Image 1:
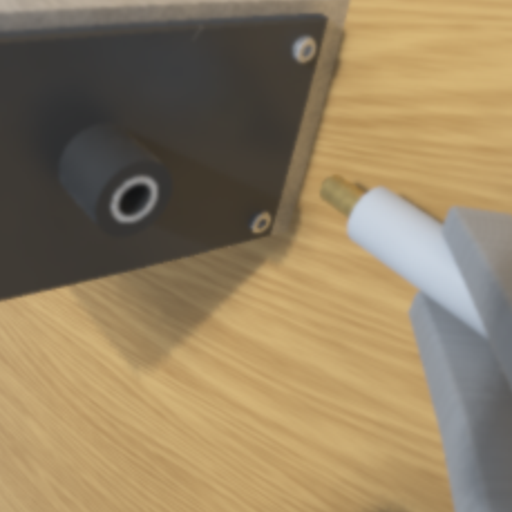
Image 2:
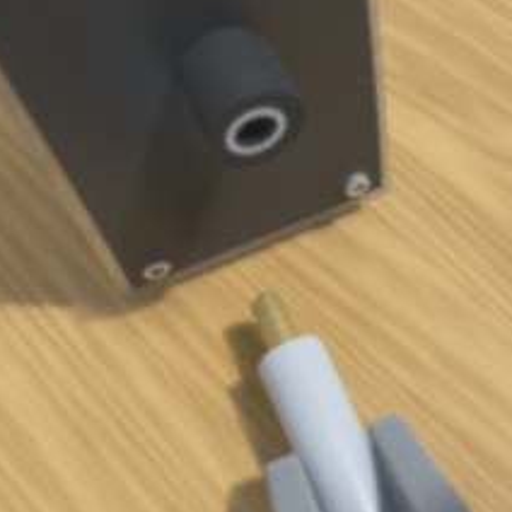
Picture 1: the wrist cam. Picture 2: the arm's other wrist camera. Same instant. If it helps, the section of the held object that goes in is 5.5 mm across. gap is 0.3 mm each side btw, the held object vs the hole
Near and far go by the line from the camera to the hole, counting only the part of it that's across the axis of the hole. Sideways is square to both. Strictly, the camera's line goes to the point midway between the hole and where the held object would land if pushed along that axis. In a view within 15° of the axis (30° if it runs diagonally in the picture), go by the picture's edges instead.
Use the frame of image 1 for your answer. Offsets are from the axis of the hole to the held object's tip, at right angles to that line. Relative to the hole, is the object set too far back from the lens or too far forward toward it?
Too far back from the lens, 37 mm.
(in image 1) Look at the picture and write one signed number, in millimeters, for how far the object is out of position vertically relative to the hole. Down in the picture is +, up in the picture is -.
-22 mm
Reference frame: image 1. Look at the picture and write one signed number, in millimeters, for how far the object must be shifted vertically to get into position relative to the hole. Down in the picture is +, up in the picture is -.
+22 mm
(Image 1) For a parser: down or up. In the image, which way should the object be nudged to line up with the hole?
down
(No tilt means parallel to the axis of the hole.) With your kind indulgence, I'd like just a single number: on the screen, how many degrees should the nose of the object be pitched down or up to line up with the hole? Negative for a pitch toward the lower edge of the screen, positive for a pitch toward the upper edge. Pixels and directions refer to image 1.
+2.0°
